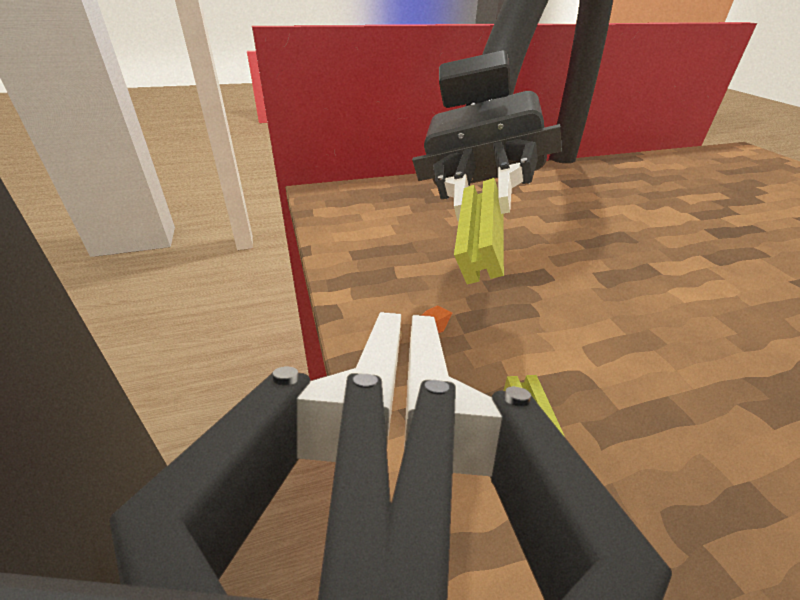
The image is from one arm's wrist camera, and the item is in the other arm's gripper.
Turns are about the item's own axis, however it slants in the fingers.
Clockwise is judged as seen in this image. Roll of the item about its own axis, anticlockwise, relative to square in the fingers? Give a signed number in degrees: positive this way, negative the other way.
+8
